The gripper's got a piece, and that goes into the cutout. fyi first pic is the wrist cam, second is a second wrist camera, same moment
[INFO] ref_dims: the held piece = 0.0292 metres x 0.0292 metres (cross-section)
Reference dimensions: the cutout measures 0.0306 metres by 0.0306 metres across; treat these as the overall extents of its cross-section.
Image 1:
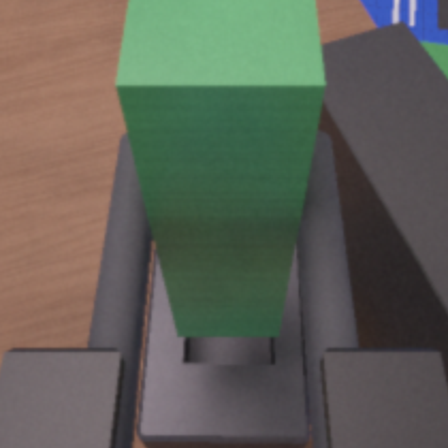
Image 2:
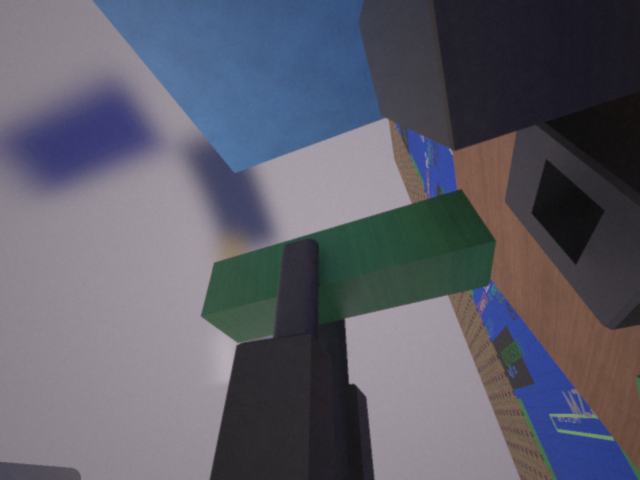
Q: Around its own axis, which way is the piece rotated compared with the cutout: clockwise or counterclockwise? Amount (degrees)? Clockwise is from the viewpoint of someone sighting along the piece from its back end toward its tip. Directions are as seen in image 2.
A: counterclockwise, 1°

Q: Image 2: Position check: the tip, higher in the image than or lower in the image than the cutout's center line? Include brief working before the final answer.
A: Tip at (475, 237), cutout at (561, 212)
Gap along the axis ≈ 32.2 mm
Pushed straight in, it lands at (563, 214)
Its miss has a component of 2.8 px down in the image
Scale that way ≈ 2.62 px/mm
Offset = 2.8 / 2.62 = 1.1 mm
Final answer: lower

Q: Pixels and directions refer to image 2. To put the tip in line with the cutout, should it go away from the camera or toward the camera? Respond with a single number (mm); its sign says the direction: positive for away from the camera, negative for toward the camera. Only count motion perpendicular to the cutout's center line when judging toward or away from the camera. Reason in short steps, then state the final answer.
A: Image 2: tip at (475, 237), cutout at (561, 212)
Image 1: tip at (228, 287), cutout at (229, 317)
Let g be the gap along the axis, d the offset away from image 2's camera, and s the offset downward in image 2
s ≈ 1.1 mm
In image 2 it looks 28.0 mm out along the axis: 0.88 g + 0.47 d = 28.0
In image 1 it looks -0.1 mm across the axis (right is positive): -0.78 d - 0.63 s = -0.1
Solving: g = 32.2 mm, d = -0.8 mm
Final answer: 0.8
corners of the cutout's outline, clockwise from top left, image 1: (188, 273), (272, 274), (275, 365), (182, 363)
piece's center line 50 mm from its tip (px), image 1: (226, 211)
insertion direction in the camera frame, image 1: [0.00, 0.62, 0.78]
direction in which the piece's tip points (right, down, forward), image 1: [0.00, 0.62, 0.78]
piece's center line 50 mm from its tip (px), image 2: (357, 268)
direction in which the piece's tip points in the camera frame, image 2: [0.94, -0.27, -0.20]
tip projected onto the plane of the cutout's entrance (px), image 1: (229, 321)

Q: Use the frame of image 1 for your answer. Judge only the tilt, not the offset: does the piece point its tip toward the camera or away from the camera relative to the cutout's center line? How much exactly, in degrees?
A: 0°
